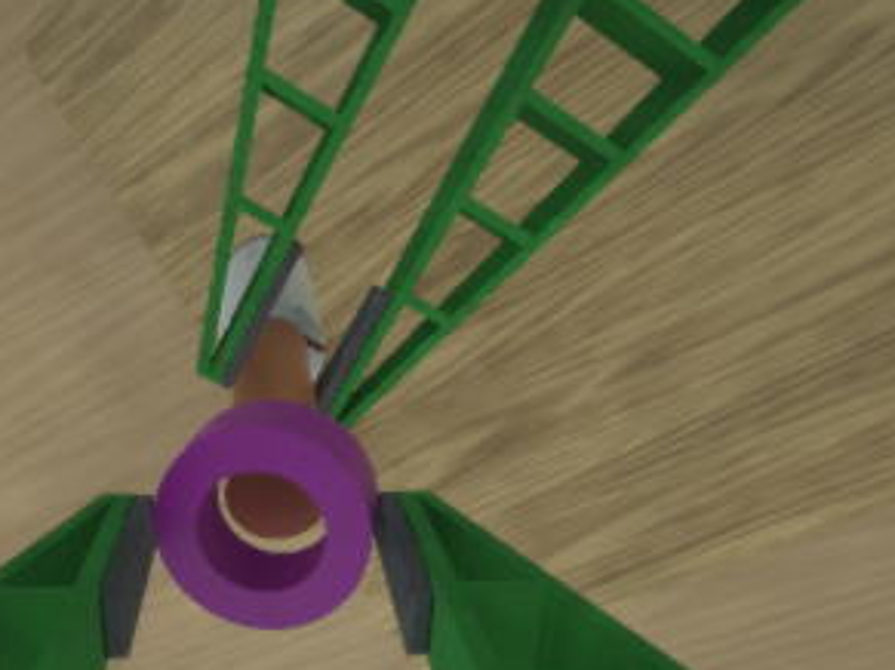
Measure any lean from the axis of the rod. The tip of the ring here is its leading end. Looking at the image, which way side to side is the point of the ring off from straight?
Right

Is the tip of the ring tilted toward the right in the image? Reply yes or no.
yes

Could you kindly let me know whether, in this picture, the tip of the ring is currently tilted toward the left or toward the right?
The tip is tilted toward the right.

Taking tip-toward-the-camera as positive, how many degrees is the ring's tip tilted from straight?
-7 degrees

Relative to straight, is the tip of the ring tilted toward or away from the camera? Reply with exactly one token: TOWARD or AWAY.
AWAY

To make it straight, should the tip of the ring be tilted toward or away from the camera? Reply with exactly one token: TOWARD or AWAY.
TOWARD

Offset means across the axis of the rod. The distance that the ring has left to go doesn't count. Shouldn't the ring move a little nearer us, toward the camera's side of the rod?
No
